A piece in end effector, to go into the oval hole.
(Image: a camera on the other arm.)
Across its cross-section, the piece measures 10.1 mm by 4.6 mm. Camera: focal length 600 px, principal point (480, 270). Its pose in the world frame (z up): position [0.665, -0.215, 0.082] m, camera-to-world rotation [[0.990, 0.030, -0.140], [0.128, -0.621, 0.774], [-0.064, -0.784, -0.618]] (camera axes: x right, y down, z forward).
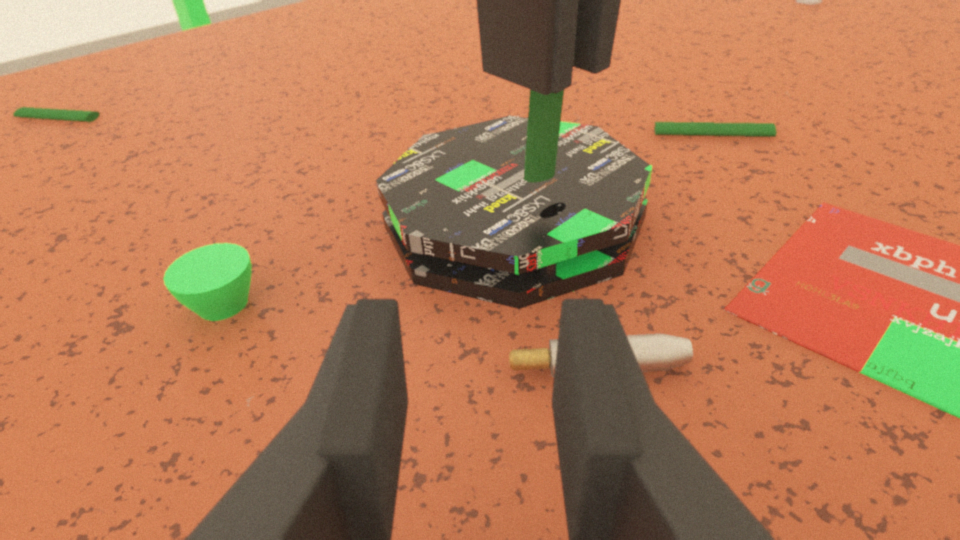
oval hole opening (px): (552, 210)
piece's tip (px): (539, 176)
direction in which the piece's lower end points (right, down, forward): [0.00, 0.68, 0.73]
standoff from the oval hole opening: 10.0 mm
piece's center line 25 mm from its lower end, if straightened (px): (539, 99)
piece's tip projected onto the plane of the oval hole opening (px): (539, 204)
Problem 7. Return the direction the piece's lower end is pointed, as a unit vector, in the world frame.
[-0.08, 0.14, -0.99]
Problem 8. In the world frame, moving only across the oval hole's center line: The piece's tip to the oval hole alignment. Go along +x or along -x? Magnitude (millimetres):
+x, 4.4 mm
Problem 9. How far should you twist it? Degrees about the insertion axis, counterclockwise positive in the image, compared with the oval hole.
+27
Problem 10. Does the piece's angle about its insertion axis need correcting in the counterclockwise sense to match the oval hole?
Yes.
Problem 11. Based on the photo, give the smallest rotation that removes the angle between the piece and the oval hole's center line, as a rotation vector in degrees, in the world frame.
[-8, -5, 0]
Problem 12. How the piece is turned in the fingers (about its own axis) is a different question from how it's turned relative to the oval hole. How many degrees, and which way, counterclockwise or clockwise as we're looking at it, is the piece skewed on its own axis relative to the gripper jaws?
27 degrees clockwise
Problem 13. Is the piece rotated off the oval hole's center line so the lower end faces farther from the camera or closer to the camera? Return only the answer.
farther
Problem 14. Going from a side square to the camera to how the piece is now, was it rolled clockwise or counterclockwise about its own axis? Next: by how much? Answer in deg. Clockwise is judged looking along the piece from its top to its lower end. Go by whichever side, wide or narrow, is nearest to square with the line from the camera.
counterclockwise, 25 degrees
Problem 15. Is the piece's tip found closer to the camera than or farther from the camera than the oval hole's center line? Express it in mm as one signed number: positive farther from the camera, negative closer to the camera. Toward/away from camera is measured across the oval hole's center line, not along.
3.6
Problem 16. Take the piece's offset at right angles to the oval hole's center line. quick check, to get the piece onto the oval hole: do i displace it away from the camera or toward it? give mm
toward the camera, 3.6 mm
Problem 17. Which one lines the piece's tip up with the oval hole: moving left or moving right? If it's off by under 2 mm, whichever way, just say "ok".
right
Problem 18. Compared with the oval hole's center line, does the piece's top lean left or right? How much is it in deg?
right, 4 degrees
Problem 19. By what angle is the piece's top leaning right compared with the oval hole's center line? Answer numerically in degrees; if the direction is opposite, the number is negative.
4
